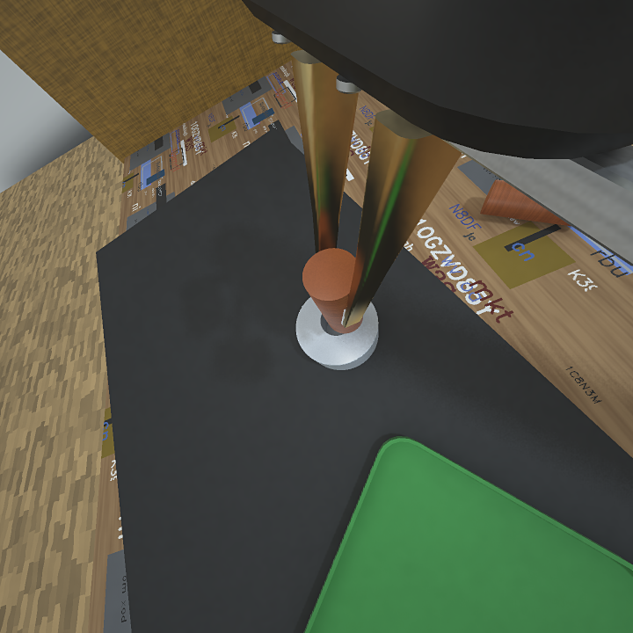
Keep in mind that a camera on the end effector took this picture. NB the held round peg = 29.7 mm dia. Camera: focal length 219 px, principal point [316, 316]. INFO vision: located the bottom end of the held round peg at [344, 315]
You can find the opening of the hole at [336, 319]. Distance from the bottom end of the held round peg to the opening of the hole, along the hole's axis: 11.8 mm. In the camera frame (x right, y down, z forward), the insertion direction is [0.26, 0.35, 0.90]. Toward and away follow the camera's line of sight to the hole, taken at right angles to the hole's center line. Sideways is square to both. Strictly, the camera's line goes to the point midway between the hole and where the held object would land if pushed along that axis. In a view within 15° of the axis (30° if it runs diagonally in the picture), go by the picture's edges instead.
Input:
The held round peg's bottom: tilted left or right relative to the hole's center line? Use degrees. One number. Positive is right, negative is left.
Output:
-1
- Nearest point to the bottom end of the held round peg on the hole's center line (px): [334, 314]
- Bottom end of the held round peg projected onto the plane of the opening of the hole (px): [346, 320]
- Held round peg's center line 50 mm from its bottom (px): [336, 292]
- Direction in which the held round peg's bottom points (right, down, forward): [0.22, 0.29, 0.93]
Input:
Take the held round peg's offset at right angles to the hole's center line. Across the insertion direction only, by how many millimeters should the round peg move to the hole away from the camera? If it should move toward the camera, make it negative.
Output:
+5.1 mm
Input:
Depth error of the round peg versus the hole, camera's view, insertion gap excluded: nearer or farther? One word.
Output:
nearer
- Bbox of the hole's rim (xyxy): [320, 304, 353, 335]
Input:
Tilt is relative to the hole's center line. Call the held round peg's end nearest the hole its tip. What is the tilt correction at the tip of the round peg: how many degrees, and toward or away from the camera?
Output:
4° toward the camera
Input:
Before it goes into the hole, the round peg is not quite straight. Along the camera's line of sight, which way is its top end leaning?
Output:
Toward the camera
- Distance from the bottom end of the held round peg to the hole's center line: 0.92 cm
